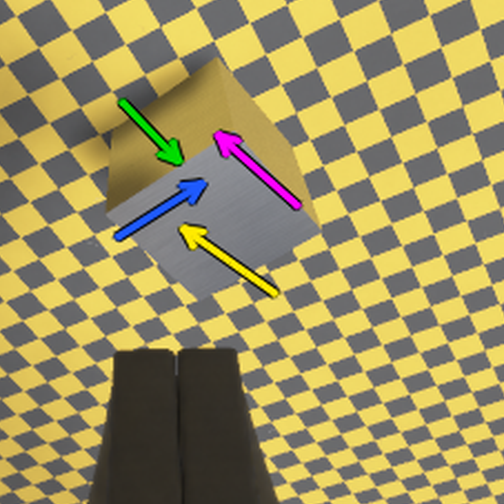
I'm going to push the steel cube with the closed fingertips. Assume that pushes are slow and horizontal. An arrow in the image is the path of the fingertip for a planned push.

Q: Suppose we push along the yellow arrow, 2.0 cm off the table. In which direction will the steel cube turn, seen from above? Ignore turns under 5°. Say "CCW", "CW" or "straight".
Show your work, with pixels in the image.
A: The push goes from (275, 293) to (184, 228).
In the image, it goes mostly left.
The center of mass is at (208, 176). Projected to the push's height, it's at (207, 169).
The push's line passes below the center of mass.
Pushing left, below the center of mass, turns it clockwise.
Answer: CW
